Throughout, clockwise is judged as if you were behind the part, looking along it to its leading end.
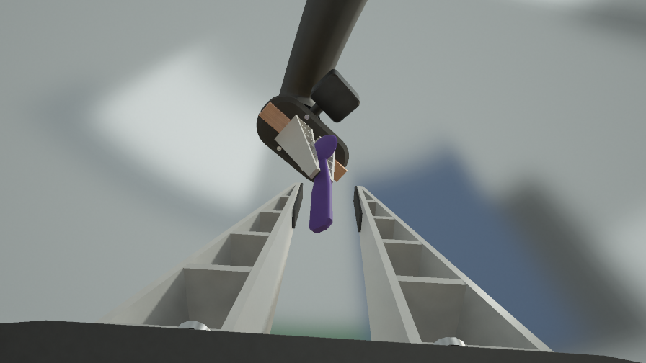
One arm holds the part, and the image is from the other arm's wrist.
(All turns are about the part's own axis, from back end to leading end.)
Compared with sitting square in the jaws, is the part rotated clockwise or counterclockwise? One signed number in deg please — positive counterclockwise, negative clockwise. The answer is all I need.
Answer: +15
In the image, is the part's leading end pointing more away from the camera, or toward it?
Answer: toward
